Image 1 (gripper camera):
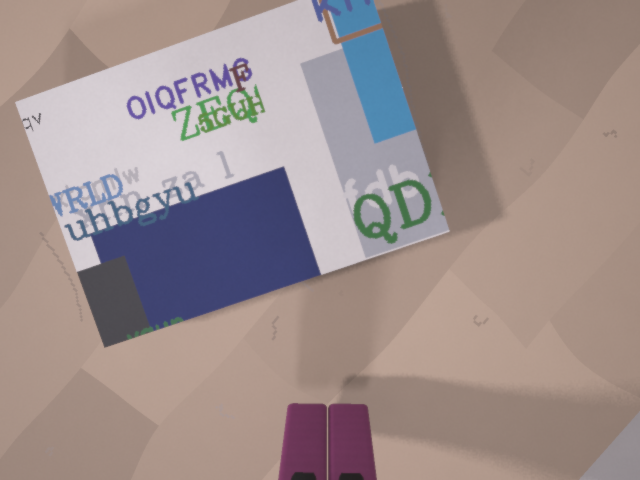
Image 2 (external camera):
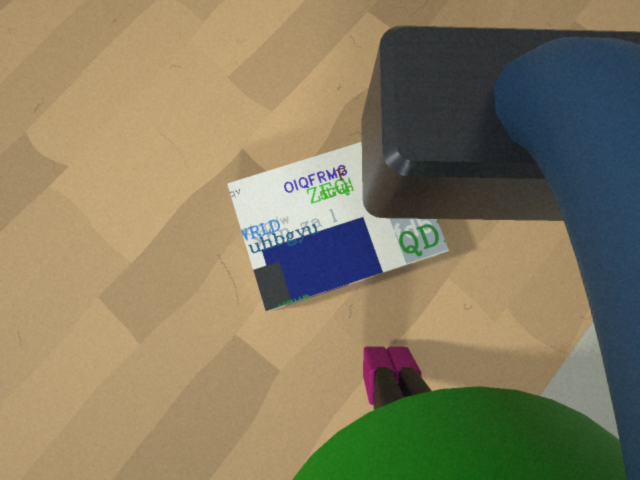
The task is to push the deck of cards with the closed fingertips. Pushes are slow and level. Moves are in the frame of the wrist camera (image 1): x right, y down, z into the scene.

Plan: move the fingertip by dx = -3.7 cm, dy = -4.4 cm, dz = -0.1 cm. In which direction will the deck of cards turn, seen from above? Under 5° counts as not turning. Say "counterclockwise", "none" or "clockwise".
clockwise
